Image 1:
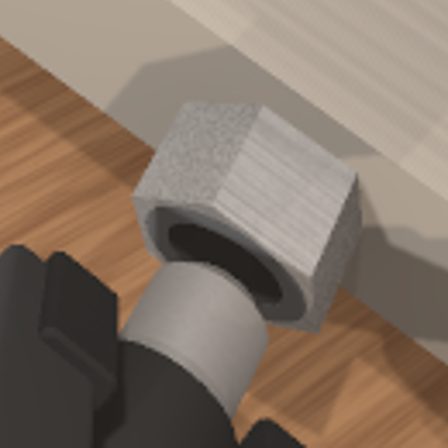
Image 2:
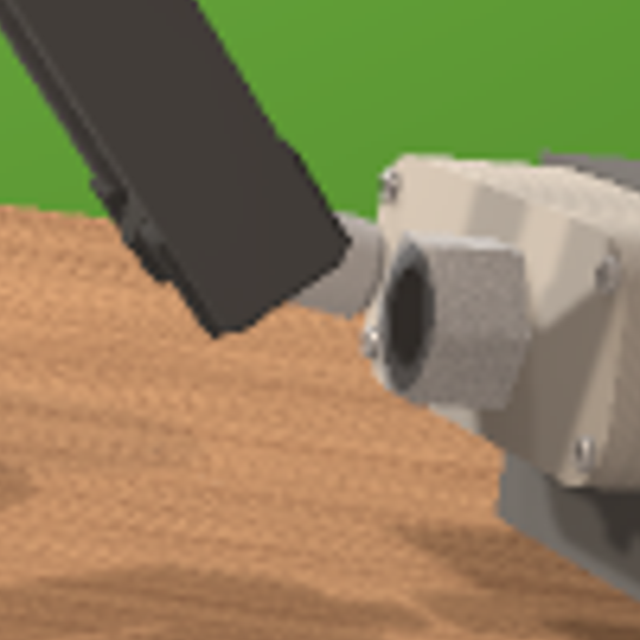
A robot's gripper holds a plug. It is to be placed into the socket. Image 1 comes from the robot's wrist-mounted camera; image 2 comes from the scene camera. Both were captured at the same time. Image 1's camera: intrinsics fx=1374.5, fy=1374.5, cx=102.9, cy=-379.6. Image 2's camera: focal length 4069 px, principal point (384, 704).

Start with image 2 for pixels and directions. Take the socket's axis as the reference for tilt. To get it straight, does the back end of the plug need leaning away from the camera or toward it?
Toward the camera

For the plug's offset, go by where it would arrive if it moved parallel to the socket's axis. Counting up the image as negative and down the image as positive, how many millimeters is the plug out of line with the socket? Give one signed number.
-5.7 mm

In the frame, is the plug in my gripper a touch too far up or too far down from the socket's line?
up

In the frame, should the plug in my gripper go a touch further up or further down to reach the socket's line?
down

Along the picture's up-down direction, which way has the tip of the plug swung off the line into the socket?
Downward

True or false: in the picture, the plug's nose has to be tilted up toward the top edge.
True

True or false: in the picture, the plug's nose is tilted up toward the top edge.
False
